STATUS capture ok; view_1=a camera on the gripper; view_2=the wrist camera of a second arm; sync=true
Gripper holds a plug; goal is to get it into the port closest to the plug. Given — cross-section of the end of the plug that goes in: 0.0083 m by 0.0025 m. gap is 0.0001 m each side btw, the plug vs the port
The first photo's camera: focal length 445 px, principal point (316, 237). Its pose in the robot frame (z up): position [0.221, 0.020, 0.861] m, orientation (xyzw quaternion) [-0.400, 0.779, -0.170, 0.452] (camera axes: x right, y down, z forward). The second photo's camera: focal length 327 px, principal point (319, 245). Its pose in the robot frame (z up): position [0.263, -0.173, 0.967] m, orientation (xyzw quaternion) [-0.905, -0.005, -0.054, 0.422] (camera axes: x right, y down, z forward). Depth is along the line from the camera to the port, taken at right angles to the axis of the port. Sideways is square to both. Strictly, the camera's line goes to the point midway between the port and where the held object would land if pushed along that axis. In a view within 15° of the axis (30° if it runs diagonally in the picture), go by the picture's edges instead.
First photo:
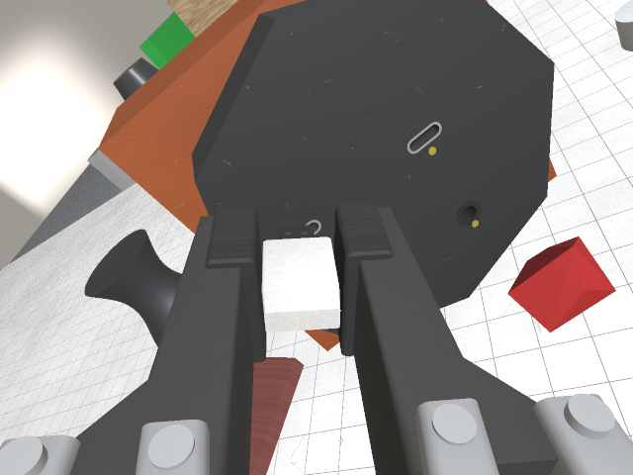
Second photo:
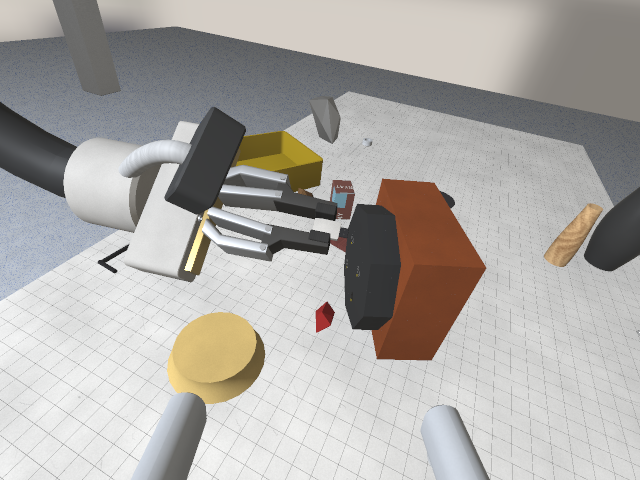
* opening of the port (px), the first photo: (304, 234)
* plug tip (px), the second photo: (348, 233)
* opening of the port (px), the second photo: (352, 239)
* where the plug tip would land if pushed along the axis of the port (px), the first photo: (291, 220)
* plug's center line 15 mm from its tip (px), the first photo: (299, 271)
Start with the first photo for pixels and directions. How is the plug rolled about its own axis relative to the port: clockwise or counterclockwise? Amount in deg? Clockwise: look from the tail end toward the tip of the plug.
34 degrees clockwise
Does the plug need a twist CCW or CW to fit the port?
It needs a 34° twist CCW.
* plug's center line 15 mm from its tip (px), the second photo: (329, 229)
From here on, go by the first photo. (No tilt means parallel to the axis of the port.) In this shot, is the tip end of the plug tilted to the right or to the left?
It's tilted to the right.
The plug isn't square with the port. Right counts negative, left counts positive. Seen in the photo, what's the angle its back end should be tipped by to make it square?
-13°
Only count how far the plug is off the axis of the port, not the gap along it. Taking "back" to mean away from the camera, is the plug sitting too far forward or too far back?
too far forward
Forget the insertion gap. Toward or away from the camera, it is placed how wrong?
Too much toward the camera
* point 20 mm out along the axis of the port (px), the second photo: (328, 237)
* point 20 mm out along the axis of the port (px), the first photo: (327, 278)
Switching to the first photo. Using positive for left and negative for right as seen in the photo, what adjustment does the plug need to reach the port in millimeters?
-1.2 mm
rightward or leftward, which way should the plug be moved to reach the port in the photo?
rightward
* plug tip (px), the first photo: (295, 229)
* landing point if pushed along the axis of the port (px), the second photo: (353, 234)
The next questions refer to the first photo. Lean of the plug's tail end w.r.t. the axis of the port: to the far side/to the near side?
far side
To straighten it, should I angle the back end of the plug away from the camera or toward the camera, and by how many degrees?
Toward the camera, 3 degrees
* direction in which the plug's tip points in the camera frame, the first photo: [-0.08, -0.60, 0.80]
